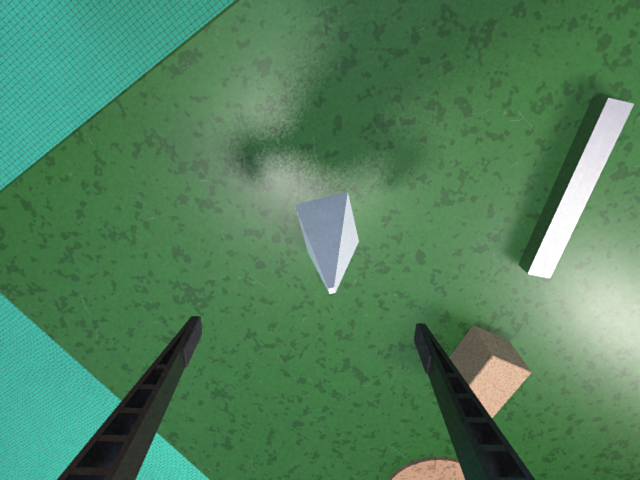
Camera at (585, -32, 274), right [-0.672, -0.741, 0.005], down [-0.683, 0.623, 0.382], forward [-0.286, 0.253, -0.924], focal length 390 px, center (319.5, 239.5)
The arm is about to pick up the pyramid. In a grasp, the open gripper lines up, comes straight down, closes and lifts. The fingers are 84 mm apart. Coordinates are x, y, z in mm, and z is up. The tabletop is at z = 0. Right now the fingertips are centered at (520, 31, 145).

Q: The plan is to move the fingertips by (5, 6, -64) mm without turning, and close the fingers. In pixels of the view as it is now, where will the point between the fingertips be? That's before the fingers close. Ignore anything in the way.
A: (297, 259)

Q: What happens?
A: A finger catches its edge, and pushes it aside.

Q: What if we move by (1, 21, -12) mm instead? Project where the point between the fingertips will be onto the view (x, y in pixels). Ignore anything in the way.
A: (273, 337)

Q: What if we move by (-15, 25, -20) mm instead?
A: (292, 352)
